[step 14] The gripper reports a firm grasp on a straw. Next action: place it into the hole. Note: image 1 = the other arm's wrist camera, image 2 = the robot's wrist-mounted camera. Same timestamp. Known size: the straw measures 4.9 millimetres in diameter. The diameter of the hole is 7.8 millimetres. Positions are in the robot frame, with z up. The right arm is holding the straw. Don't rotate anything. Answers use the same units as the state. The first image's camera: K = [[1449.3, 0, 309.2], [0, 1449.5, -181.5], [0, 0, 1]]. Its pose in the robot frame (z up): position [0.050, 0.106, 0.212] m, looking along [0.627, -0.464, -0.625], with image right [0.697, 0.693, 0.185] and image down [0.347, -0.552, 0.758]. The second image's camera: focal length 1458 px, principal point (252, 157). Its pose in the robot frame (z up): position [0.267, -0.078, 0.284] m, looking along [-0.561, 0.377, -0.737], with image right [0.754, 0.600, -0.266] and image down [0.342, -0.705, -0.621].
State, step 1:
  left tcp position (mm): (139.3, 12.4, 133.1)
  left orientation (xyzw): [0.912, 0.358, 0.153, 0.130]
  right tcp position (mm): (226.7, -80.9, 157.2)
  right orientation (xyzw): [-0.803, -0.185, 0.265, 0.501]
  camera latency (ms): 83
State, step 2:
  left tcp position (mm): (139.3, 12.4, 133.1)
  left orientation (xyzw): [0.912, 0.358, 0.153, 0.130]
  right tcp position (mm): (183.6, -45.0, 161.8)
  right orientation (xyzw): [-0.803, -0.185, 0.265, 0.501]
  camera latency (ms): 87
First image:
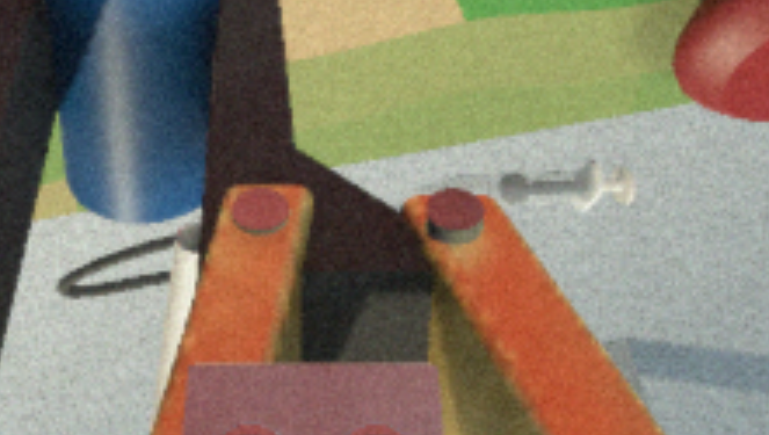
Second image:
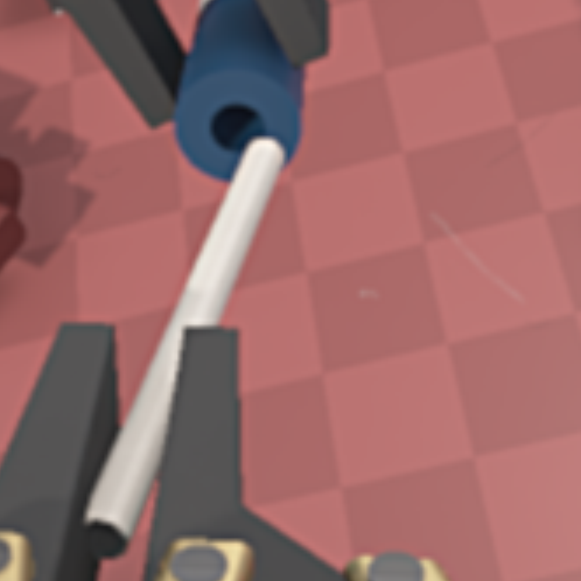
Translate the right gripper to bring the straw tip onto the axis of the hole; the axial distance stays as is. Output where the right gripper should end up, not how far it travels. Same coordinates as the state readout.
(180.1, -48.4, 161.1)
